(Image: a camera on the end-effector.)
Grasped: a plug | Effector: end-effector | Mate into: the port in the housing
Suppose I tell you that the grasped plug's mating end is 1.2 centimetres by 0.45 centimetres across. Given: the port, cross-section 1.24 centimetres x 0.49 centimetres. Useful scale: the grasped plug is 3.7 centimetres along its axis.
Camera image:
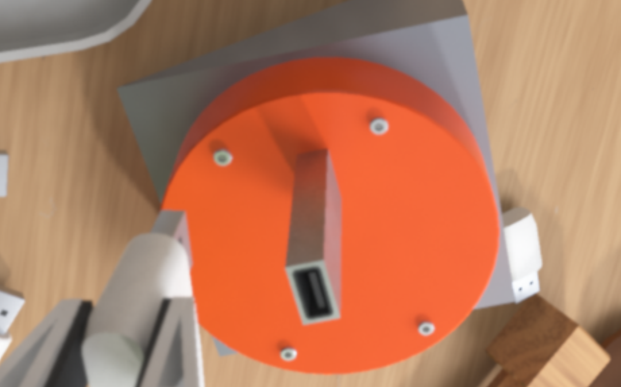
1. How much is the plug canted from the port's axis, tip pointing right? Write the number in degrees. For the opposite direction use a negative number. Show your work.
Tip at (177, 237)
30 mm back along its center line: (130, 342)
If it were straight, that would be at (144, 344)
The difference has a component of 14.8 px left
At about 6.64 px/mm, that's 14.8 / 6.64 = 2.2 mm
Its back end leans asin(2.2 / 30) = 4° that way, so its tip points right
=> 4

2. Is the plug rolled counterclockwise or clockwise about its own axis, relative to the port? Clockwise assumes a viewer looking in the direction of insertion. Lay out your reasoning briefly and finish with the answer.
Across its tip, its midline runs from (165, 237) to (189, 237)
Matched to the port, that would run from (165, 239) to (188, 235)
So it's rolled about 11° clockwise
=> clockwise

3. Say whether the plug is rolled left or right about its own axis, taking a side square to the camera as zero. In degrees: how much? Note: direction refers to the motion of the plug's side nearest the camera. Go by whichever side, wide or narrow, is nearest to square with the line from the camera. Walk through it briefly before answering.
Across its tip, its midline runs from (165, 237) to (189, 237)
Square to the camera, that would run from (165, 232) to (188, 242)
So it's rolled about 26° left
=> left, 26 degrees

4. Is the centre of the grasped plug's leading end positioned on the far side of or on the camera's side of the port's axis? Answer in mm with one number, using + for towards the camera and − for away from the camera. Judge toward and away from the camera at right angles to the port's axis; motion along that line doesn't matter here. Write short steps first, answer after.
Tip at (177, 237), port at (313, 293)
Gap along the axis ≈ 19.5 mm
Pushed straight in, it lands at (193, 184)
Its miss has a component of 90.2 px towards the camera
Scale that way ≈ 3.95 px/mm
Offset = 90.2 / 3.95 = 22.8 mm
=> 22.8

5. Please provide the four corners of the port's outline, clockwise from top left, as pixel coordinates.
(295, 272), (317, 268), (330, 313), (309, 317)

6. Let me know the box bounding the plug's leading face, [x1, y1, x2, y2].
[160, 209, 192, 264]

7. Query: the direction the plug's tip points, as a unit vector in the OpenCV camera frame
[0.03, -0.47, 0.88]

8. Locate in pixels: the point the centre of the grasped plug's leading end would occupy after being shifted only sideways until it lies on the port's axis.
(309, 352)

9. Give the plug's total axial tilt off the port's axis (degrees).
4 degrees
